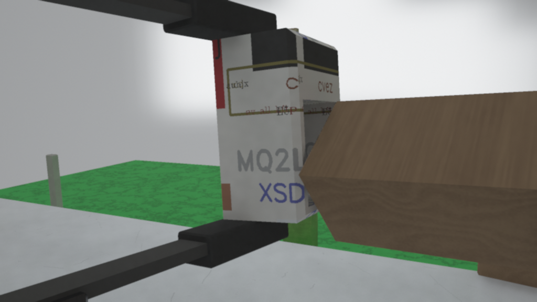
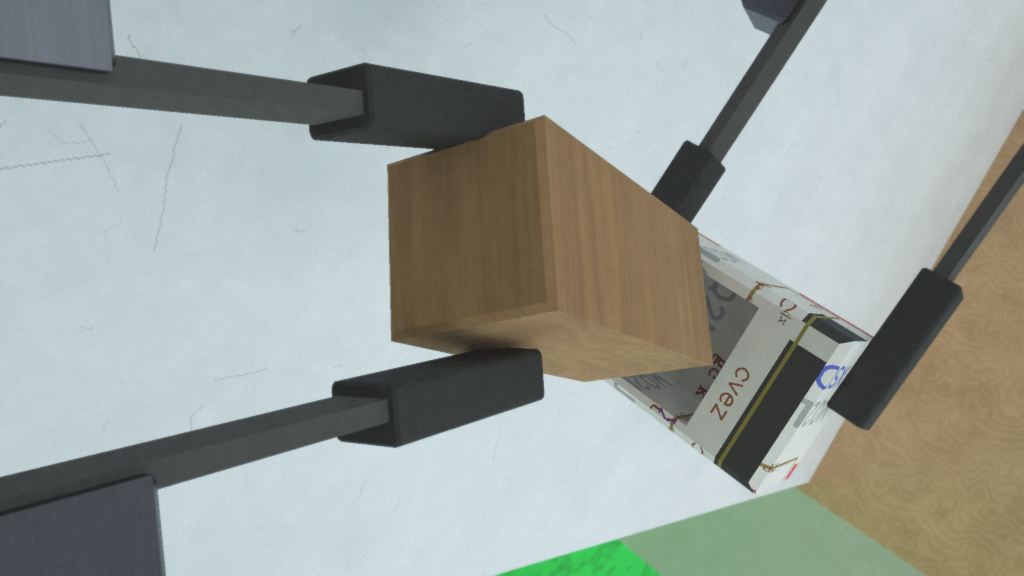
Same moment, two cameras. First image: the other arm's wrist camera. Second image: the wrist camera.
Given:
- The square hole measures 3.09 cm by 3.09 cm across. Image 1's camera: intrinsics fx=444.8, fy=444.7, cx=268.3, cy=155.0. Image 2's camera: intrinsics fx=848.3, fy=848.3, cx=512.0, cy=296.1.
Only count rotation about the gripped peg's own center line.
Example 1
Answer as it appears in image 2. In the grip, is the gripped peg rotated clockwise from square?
No

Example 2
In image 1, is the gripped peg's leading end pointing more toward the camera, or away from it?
Away

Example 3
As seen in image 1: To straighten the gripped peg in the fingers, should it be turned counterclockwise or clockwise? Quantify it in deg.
8 degrees clockwise

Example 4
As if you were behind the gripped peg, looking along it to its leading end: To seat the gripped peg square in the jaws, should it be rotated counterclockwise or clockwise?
Clockwise
